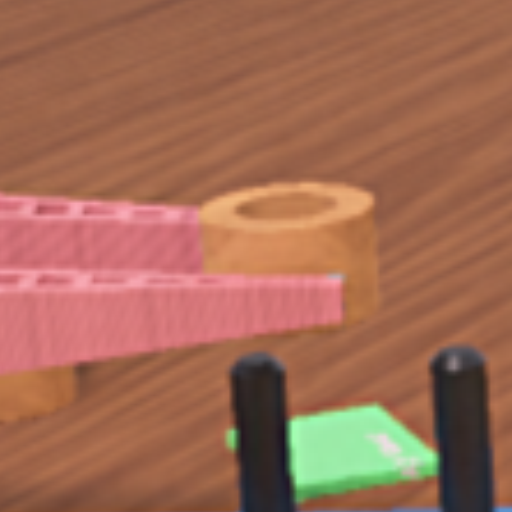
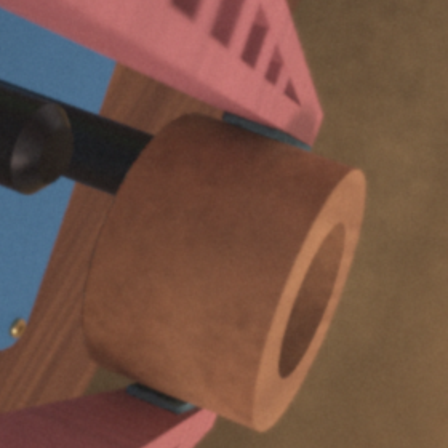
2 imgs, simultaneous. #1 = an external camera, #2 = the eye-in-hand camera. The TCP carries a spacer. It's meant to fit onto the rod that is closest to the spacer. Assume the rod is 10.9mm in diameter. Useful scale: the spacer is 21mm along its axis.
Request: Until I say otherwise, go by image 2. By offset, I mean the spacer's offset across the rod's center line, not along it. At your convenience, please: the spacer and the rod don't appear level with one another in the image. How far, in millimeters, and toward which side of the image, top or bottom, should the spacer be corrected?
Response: Toward the top, 5 mm

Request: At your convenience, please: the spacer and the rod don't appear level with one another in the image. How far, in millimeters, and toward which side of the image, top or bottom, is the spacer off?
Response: Toward the bottom, 5 mm

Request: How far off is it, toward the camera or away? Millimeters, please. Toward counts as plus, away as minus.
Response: -9 mm

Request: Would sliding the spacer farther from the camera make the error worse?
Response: Yes

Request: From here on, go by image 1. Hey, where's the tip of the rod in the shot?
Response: (255, 357)

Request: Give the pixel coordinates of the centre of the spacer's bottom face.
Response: (294, 311)

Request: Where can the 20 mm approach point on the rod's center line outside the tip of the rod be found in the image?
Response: (247, 258)

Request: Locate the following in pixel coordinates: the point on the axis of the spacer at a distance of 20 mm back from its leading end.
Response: (285, 209)

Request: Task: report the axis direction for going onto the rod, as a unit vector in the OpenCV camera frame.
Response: [0.09, 0.95, 0.28]

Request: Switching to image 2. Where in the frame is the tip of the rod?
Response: (56, 155)

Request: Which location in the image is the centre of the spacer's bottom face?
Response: (155, 240)

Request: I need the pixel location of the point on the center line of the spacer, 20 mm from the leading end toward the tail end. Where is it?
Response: (308, 298)

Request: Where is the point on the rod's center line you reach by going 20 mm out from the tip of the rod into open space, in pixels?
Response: (216, 215)

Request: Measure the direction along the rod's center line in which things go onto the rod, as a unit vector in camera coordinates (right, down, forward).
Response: [-0.93, -0.34, 0.15]

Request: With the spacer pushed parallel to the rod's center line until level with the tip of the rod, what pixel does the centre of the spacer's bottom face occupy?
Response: (75, 210)

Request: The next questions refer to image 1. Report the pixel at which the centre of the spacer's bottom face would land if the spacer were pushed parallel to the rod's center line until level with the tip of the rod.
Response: (298, 366)

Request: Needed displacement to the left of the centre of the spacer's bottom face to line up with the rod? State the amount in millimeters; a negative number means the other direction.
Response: 8
